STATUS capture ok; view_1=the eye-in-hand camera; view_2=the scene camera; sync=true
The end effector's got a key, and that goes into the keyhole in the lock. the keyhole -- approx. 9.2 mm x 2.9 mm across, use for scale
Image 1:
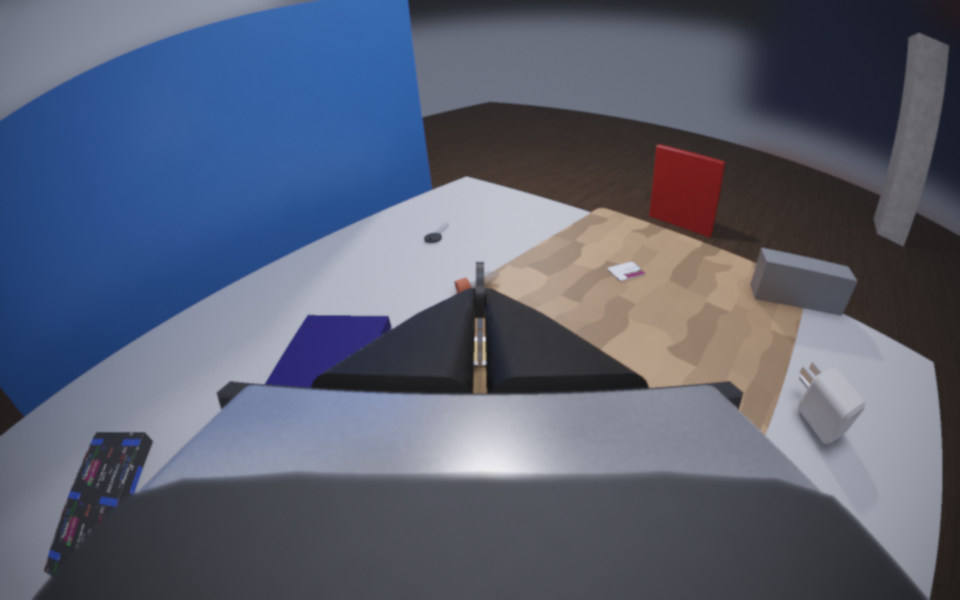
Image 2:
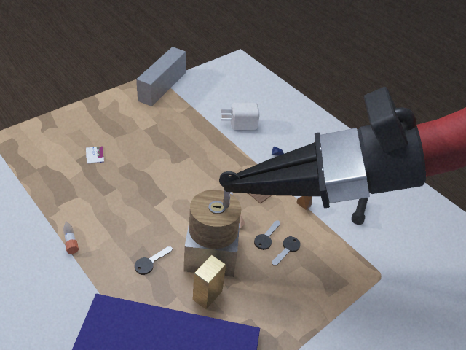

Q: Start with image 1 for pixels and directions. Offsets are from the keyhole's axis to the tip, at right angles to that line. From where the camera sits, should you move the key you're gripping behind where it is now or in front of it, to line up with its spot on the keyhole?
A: Behind
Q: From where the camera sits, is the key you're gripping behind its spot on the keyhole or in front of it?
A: In front
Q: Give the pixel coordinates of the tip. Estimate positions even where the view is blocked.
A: (480, 364)
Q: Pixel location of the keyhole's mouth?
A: (480, 350)
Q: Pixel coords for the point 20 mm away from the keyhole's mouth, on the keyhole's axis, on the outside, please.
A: (480, 318)
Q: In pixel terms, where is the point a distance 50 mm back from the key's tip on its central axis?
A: (480, 273)
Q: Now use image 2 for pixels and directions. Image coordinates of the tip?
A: (226, 207)
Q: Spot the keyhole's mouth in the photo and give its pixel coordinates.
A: (217, 206)
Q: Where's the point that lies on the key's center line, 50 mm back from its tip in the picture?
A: (230, 174)
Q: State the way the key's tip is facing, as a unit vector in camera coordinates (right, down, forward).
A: [-0.09, 0.74, 0.66]
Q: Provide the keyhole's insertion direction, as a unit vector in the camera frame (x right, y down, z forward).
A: [-0.09, 0.74, 0.66]
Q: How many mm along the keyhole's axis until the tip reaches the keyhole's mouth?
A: 1.1 mm
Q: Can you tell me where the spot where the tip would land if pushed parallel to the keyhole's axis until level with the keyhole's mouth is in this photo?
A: (226, 207)
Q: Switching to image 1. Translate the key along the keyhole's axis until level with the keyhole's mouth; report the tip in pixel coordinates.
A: (480, 366)
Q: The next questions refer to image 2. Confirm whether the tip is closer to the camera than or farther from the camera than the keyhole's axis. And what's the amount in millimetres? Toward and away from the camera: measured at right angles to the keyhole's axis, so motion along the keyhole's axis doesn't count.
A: Closer, 0.1 mm
